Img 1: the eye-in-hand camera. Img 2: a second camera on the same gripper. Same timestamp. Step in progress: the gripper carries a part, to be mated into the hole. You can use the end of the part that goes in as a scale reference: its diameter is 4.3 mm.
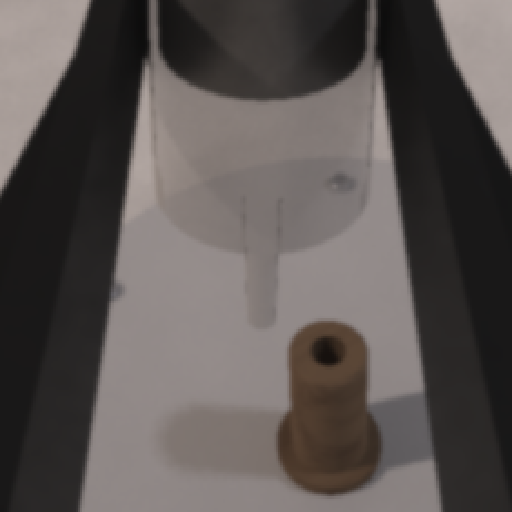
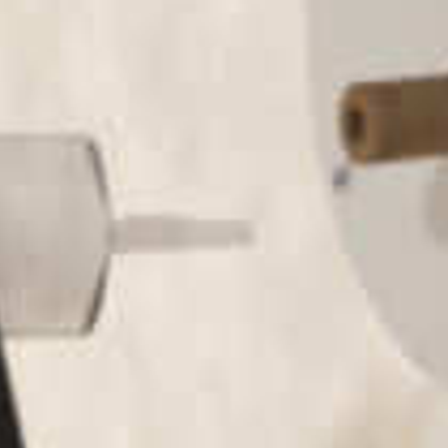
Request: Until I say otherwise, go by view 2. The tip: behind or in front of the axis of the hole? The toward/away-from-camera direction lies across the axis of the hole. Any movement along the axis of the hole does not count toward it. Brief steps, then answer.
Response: View 2: tip at (248,233), hole at (355,124)
View 1: tip at (261,318), hole at (328,350)
Let g be the gap along the axis, d the offset away from view 2's camera, and s the offset downward in view 2
s ≈ 11.7 mm
In view 2 it looks 14.0 mm out along the axis: 0.88 g + 0.47 d - 0.02 s = 14.0
In view 1 it looks -7.8 mm across the axis (right is positive): -0.69 d - 0.72 s = -7.8
Solving: g = 16.7 mm, d = -0.9 mm
Final answer: in front
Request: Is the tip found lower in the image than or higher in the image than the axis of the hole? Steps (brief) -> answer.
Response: Tip at (248,233), hole at (355,124)
Gap along the axis ≈ 16.6 mm
Pushed straight in, it lands at (367,218)
Its miss has a component of 94.1 px toward the bottom of the picture
Scale that way ≈ 8.05 px/mm
Offset = 94.1 / 8.05 = 11.7 mm
Final answer: lower
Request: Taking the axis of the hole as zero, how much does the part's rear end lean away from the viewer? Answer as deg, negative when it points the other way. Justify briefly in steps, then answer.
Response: If it were straight, the part would be seen about 67° from end-on
It's seen about 69° from end-on
Its rear end leans 69 - 67 = 2° away from the viewer, so its tip points toward the viewer
Final answer: 2
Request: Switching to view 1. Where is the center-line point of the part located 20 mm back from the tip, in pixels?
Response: (261,184)
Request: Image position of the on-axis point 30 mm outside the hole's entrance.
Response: (326,182)
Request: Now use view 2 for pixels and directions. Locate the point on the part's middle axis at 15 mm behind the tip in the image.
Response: (130,235)
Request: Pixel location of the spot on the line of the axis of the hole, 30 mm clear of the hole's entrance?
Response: (135,146)
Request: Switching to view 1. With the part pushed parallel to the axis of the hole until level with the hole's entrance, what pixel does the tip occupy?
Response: (266,408)
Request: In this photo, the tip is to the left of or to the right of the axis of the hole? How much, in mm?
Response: left, 8.1 mm
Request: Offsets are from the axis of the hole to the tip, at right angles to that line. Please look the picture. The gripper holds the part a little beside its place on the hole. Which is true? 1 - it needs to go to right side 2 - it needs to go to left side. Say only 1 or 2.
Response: 1
